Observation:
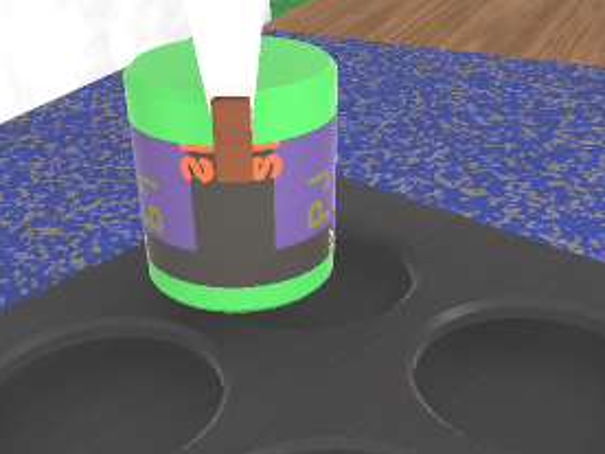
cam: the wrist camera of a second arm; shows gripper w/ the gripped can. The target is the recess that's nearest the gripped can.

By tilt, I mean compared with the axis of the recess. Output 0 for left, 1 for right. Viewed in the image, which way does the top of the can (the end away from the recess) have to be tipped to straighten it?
0

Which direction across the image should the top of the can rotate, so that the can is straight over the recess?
Left

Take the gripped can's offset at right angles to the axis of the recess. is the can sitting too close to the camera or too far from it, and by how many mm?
too close to the camera, 5 mm

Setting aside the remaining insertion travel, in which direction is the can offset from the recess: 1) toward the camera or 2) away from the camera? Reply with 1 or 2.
1

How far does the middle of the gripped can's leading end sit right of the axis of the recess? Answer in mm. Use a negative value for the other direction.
-20

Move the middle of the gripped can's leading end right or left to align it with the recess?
right

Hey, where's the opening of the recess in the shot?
(308, 267)

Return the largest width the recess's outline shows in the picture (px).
209

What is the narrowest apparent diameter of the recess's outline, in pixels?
104

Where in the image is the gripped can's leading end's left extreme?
(157, 270)

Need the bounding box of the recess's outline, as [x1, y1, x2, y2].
[205, 220, 413, 325]

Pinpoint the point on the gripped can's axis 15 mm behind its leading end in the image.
(239, 220)

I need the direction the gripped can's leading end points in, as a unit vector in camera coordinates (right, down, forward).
[0.02, 0.79, 0.62]

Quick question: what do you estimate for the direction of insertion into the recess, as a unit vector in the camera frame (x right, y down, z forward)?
[0.05, 0.78, 0.63]

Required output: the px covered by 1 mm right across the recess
3.3

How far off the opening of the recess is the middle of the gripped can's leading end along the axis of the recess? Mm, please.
4 mm

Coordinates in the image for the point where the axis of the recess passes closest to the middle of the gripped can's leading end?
(308, 255)

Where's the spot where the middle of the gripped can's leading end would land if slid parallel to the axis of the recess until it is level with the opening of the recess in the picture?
(242, 279)

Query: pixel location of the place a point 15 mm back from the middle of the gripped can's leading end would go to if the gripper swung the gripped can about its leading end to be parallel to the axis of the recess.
(237, 220)
